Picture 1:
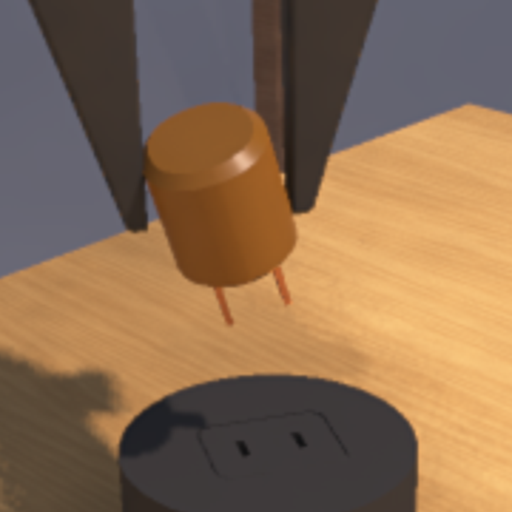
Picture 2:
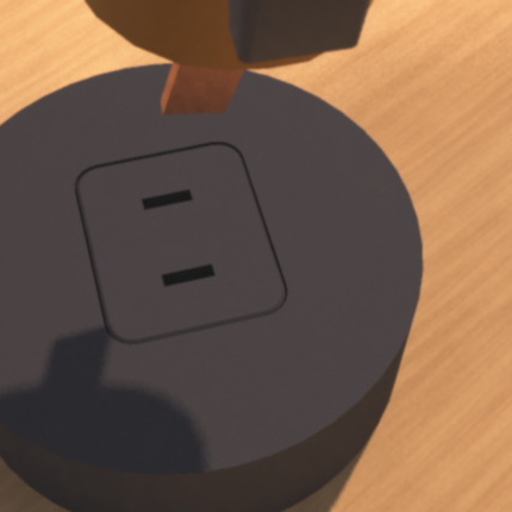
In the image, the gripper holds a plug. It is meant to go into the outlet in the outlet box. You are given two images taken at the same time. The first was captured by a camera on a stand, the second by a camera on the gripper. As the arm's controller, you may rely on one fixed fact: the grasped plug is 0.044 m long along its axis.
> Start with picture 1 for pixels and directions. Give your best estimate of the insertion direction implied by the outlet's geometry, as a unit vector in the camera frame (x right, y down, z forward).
[0.07, 0.90, 0.43]
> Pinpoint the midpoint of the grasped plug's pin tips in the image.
(256, 307)
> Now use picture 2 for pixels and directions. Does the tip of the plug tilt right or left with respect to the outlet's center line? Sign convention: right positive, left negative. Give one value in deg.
-13
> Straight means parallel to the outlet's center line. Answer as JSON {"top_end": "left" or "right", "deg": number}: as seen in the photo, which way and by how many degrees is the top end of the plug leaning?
{"top_end": "right", "deg": 13}
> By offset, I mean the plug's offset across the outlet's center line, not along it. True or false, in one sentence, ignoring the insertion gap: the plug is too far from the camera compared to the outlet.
False, it is not too far from the camera.
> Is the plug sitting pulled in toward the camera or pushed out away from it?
Pulled in toward the camera, 2 mm.
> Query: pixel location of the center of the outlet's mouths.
(177, 236)
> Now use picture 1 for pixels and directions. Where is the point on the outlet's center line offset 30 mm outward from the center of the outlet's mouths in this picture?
(267, 320)
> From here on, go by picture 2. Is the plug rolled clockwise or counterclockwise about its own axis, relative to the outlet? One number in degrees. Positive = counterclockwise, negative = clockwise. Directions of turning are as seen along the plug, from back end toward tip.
-3
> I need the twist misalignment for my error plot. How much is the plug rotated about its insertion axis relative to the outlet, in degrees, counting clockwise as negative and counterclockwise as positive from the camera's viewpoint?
-3°
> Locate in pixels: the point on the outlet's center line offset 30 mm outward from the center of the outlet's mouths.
(161, 68)
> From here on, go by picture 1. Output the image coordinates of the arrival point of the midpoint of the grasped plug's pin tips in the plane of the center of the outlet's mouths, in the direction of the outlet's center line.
(261, 450)
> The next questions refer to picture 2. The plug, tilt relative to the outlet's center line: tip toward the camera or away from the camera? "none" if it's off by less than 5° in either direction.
away
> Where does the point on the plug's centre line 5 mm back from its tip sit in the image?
(191, 23)
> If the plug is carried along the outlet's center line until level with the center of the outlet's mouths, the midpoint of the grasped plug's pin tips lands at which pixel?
(196, 250)
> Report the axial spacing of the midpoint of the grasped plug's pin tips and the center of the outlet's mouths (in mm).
34 mm
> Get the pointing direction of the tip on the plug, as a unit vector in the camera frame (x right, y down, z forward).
[-0.24, 0.28, 0.93]
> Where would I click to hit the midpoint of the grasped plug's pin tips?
(182, 52)
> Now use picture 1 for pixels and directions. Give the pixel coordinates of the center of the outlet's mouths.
(271, 444)
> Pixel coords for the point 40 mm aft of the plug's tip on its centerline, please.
(205, 153)
